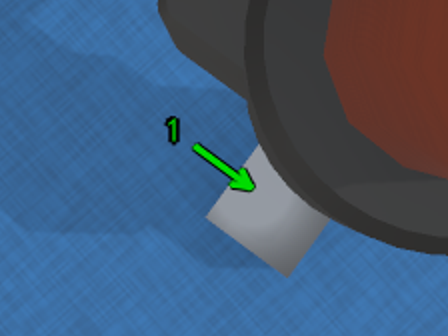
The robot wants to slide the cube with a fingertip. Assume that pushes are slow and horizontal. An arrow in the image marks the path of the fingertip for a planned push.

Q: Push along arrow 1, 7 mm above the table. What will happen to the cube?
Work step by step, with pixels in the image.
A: The push goes from [196, 147] to [250, 187].
In the image, it goes mostly right.
The center of mass is at [274, 205].
The push's line passes through the center of mass.
Pushing right, through the center of mass, slides it with almost no turn.
Answer: It slides along with almost no turn.
